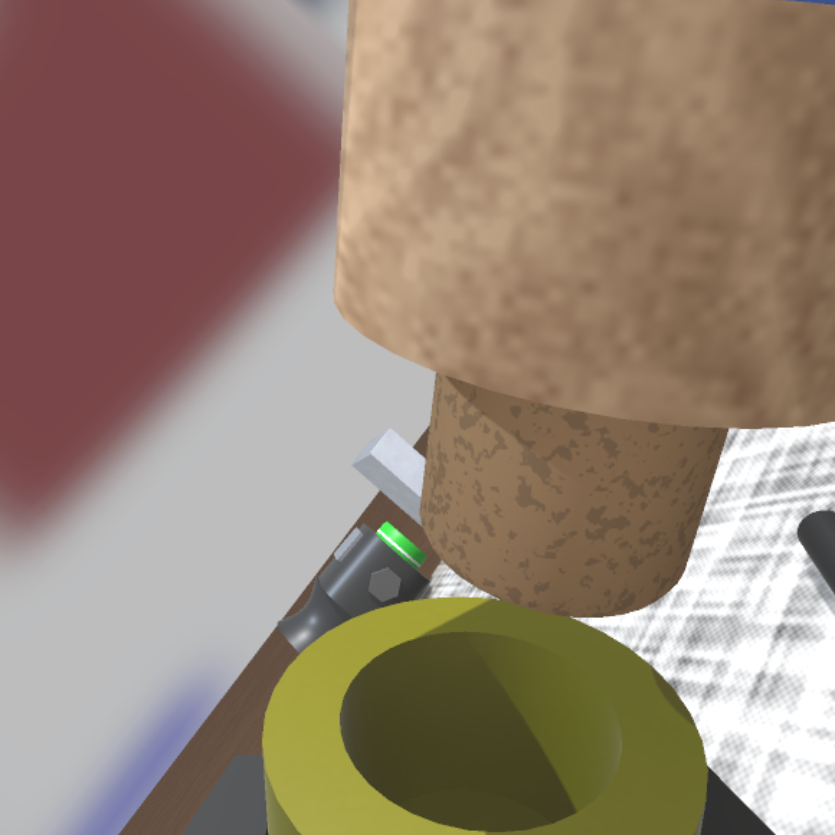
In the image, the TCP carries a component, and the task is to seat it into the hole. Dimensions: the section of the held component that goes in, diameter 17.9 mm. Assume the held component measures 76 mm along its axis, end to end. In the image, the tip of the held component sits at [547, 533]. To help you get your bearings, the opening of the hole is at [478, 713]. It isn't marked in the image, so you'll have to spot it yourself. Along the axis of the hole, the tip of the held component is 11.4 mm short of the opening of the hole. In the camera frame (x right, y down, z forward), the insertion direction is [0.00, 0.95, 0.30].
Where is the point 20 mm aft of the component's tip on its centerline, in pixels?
[607, 243]

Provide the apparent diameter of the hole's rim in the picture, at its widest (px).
283 px

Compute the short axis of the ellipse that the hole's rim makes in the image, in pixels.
197 px

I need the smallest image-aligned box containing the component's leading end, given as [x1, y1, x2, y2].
[425, 471, 675, 617]

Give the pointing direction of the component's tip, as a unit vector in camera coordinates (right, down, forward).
[-0.09, 0.90, 0.42]

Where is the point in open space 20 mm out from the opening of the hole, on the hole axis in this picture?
[489, 437]

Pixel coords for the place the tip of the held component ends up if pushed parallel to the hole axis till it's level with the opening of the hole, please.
[537, 673]

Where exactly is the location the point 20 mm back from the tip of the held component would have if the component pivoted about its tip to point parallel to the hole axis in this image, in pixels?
[568, 236]

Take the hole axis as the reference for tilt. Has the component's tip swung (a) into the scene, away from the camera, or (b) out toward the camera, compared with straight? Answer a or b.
a

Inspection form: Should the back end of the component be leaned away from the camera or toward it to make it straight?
The back end should be leaned 6.0° away from the camera.

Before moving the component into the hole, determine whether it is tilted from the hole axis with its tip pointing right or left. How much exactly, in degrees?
Left, 6.1°

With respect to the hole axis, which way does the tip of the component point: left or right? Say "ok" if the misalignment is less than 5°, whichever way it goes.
Left

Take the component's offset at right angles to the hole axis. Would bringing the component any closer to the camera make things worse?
No

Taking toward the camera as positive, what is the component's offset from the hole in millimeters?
-5.1 mm

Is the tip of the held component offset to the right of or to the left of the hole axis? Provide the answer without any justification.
Right
